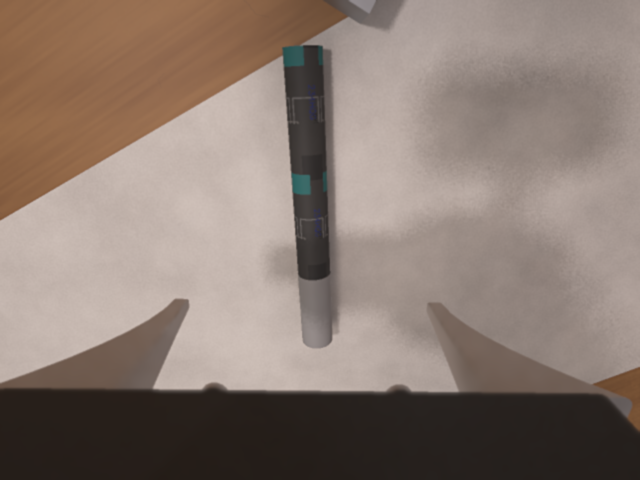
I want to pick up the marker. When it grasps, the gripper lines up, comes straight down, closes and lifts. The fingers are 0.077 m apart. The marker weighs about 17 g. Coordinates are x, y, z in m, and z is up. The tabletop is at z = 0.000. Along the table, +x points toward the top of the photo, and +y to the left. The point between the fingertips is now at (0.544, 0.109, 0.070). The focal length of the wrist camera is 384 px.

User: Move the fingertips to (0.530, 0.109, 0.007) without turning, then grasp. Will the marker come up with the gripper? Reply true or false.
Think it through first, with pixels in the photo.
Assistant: Open fingertips: (232, 256) and (389, 259)
Their height above the table: 0.007 m
Way in: clear.
The fingers overlap it by 0.009 m from their tips.
Width at the pads: 0.015 m
Once gripped, the pads press on it head-on.
Weight: about 17 g
Center of mass: (311, 215), 0.022 m horizontally from the middle of where it's gripped
The pads can hold that.
Answer: true
